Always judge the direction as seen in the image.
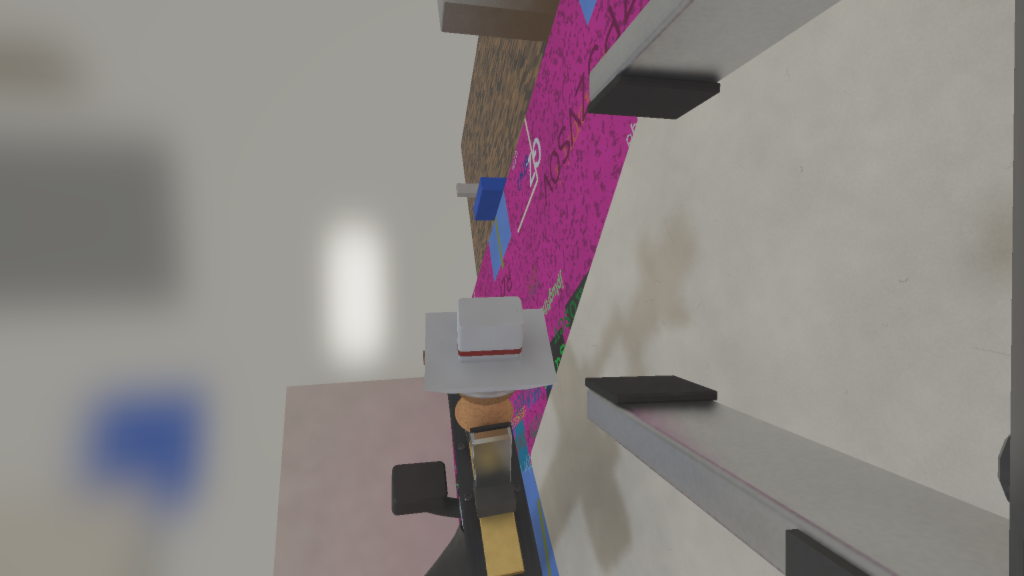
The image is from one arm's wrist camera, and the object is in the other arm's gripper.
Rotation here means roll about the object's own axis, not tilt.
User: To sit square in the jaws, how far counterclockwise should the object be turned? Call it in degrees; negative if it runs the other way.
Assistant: +5

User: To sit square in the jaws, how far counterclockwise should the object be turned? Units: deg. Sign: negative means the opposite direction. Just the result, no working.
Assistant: +5
